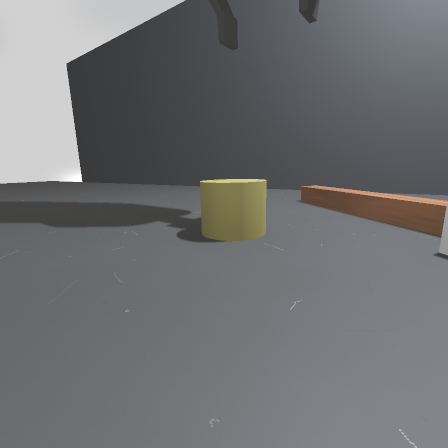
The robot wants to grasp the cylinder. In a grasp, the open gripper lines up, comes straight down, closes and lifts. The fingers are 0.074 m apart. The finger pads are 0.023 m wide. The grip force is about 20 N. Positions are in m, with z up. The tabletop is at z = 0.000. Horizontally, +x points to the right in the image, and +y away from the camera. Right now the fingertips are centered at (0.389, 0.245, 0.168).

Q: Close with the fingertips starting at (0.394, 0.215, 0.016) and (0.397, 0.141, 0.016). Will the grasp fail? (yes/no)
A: yes
